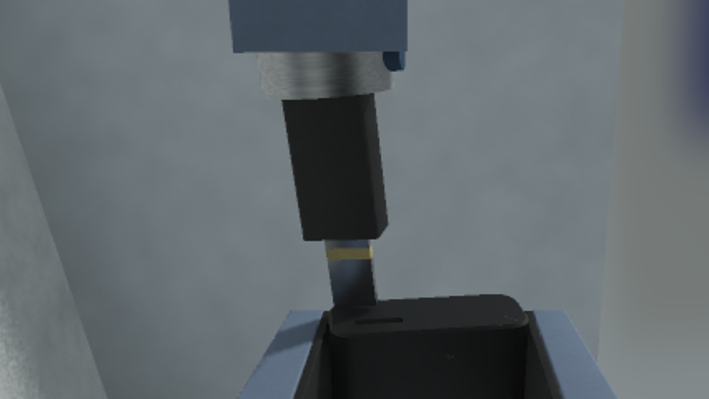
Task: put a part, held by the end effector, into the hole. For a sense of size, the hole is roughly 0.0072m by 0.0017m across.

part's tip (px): x=356, y=303
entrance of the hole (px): x=378, y=321
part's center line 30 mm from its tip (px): x=330, y=110
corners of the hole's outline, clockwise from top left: x=354, y=320, x=401, y=317, x=403, y=322, x=355, y=324
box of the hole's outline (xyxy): [354, 317, 403, 324]
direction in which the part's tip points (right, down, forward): [0.08, 0.91, 0.40]
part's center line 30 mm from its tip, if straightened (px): x=349, y=109
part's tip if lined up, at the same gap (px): x=378, y=318
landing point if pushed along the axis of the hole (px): x=356, y=306
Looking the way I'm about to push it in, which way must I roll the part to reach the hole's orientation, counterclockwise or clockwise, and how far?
Counterclockwise, 19°.
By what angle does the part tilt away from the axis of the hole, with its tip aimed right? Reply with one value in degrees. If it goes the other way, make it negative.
5
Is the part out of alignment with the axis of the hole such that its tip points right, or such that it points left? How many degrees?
right, 5°
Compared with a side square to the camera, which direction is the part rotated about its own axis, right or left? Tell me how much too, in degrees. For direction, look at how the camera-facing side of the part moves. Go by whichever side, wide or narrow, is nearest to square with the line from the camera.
left, 18°
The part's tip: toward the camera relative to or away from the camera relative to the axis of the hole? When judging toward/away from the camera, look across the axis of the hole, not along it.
away
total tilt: 5°
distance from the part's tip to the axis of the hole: 6.8 mm
